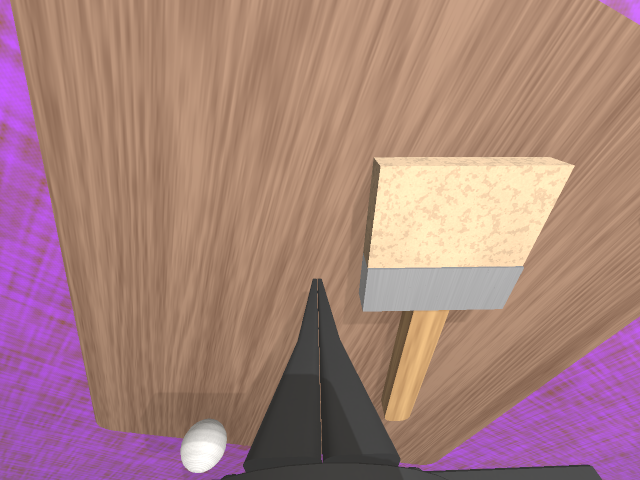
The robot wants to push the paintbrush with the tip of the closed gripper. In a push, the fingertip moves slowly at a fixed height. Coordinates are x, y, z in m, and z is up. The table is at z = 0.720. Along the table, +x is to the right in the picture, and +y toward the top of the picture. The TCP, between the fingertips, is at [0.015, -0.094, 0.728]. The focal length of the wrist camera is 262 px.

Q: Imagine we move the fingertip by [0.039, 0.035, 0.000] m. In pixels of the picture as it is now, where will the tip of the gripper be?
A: [411, 225]

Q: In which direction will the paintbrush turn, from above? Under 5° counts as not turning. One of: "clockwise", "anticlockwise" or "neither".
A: clockwise

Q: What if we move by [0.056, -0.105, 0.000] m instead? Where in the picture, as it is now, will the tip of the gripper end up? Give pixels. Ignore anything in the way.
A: [397, 400]

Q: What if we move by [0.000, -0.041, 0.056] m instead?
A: [320, 472]
